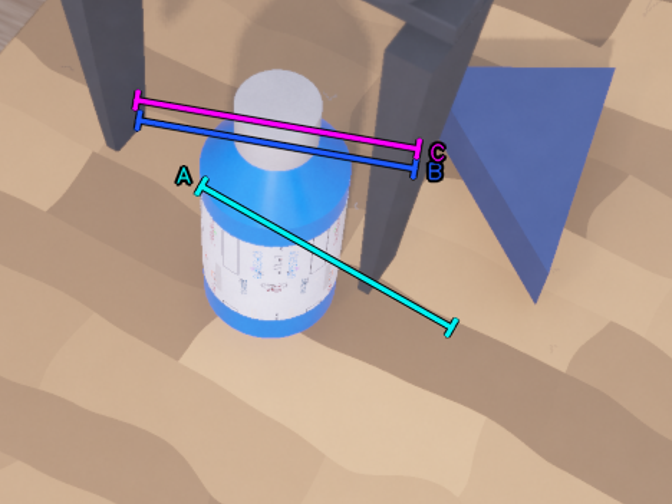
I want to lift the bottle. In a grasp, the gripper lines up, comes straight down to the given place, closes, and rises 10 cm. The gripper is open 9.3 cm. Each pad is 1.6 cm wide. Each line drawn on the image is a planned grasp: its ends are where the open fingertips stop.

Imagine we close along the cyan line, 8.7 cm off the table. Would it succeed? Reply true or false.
false
